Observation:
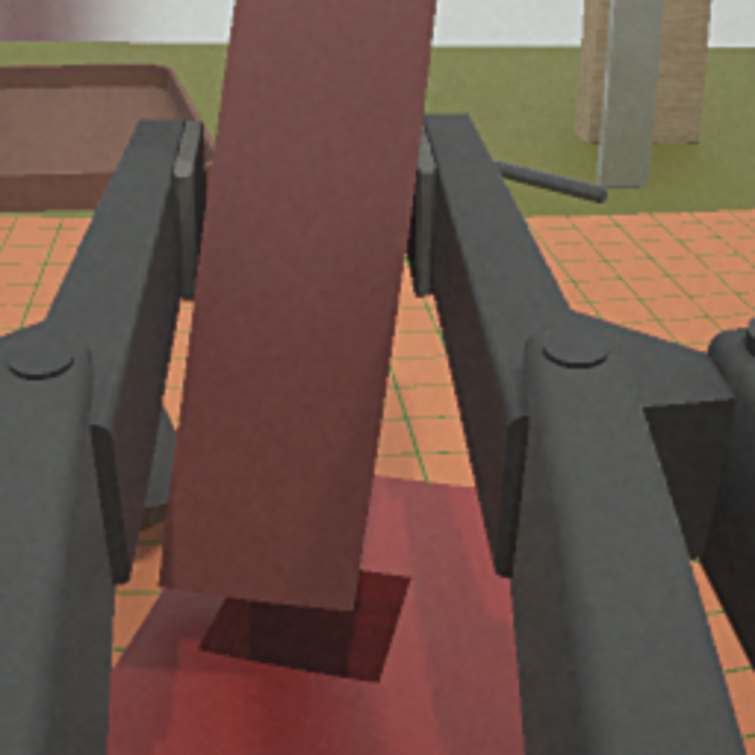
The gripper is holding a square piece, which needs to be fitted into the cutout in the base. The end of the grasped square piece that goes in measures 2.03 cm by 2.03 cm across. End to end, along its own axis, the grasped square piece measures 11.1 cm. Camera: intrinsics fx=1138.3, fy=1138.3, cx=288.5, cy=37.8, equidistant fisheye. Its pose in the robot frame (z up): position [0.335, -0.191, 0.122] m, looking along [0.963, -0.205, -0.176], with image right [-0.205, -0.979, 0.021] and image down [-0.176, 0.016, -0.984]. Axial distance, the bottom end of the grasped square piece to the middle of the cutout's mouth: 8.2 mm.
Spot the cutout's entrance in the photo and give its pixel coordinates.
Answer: (309, 613)
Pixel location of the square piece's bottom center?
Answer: (256, 567)
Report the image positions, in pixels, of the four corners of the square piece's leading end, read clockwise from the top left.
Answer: (173, 527), (340, 548), (352, 611), (157, 587)
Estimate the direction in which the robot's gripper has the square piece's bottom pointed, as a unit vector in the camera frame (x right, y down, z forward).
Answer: [-0.13, 0.99, -0.11]
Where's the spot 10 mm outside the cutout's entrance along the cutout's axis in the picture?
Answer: (312, 546)
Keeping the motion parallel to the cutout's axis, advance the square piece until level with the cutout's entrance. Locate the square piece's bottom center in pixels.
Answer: (255, 622)
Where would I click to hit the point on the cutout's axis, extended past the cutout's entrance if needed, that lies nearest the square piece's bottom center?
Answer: (311, 559)
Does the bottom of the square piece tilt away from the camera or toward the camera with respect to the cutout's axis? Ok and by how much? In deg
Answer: toward, 16.5°
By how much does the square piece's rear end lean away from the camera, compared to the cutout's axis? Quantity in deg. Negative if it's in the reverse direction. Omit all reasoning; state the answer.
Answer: +16.5
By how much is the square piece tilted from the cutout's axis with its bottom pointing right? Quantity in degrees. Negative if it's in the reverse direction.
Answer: -6.2
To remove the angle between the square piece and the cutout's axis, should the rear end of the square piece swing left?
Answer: yes
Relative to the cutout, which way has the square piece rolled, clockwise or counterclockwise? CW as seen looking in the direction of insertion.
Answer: counterclockwise
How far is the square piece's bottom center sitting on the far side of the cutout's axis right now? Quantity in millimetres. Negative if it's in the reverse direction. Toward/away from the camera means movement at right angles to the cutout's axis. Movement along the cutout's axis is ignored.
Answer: -1.9
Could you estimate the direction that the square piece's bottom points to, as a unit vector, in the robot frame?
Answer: [-0.25, 0.17, -0.95]
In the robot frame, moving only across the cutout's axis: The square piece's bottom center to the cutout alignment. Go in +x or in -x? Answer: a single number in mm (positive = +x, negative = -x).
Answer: +0.5
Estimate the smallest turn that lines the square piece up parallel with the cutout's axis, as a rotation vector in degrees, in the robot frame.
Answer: [-10, -15, 0]
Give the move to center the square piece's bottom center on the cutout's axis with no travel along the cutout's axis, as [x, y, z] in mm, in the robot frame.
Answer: [0.5, -6.4, 0.0]
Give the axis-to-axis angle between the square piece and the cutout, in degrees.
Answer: 17.6°
